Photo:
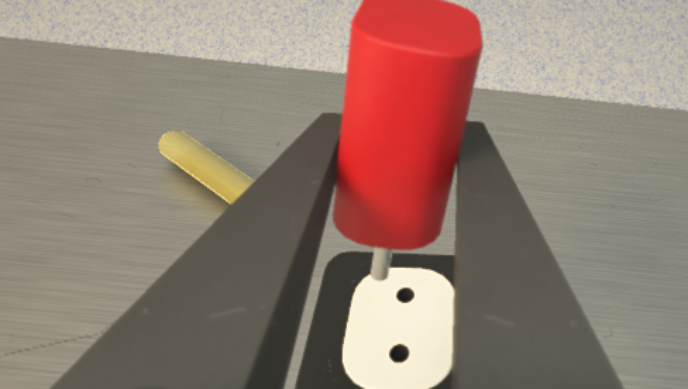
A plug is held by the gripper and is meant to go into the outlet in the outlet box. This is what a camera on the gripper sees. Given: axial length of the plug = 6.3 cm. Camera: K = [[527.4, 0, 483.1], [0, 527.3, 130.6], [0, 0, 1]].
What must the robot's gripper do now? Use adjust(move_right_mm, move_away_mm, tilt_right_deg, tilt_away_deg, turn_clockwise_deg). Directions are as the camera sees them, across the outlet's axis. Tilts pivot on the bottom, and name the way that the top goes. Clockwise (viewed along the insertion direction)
adjust(4.9, -2.6, -8, -9, 0)
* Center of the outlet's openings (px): (402, 322)
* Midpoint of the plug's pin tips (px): (383, 249)
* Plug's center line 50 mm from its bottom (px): (411, 77)
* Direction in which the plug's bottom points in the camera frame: [-0.21, 0.86, 0.47]
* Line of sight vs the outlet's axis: 31.3 degrees
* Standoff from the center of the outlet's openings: 31 mm
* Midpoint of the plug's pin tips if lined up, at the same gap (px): (402, 256)
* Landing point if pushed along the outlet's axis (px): (385, 316)
